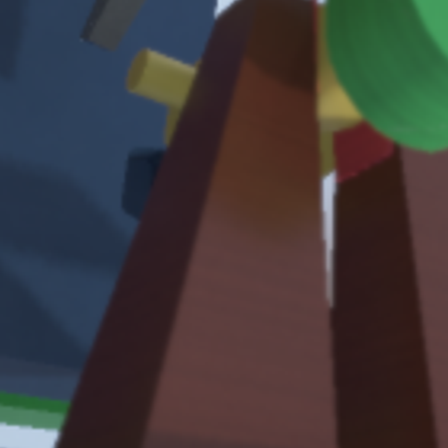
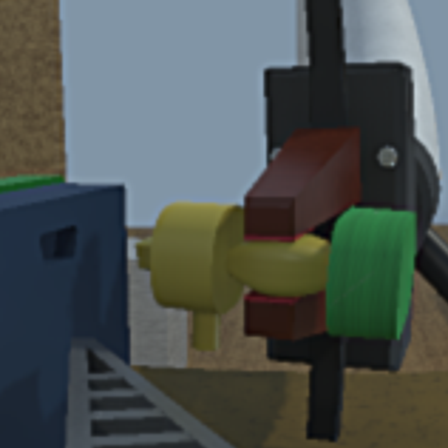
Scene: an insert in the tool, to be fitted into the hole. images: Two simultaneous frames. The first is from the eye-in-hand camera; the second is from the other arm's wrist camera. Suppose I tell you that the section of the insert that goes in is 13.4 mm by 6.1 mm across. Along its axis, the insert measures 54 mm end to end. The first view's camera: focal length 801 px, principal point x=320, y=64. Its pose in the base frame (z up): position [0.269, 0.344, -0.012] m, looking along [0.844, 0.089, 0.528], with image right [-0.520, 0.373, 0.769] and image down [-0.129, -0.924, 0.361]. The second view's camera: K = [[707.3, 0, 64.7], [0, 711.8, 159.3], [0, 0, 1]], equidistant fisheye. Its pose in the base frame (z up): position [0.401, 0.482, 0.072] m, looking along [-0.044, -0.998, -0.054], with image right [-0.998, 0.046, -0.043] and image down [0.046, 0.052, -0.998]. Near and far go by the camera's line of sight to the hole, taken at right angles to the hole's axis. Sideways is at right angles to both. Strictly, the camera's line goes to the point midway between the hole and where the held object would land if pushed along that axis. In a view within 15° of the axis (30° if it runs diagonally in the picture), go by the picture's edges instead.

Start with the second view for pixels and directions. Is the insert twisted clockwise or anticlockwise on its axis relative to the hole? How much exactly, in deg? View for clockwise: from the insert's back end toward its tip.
0°
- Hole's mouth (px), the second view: x=59, y=246
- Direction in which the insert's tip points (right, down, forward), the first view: [-0.61, 0.44, 0.66]
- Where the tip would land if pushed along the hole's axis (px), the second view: x=66, y=245
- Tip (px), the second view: x=148, y=251
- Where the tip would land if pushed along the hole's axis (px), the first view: x=142, y=198
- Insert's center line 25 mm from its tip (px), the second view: x=262, y=261
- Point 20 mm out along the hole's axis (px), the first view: x=210, y=138
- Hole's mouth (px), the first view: x=145, y=183
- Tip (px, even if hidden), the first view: x=211, y=152
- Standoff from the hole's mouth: 20.8 mm

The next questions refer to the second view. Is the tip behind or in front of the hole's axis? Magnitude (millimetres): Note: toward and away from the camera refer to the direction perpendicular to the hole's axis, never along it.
2.7 mm behind
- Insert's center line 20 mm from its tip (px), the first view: x=289, y=97
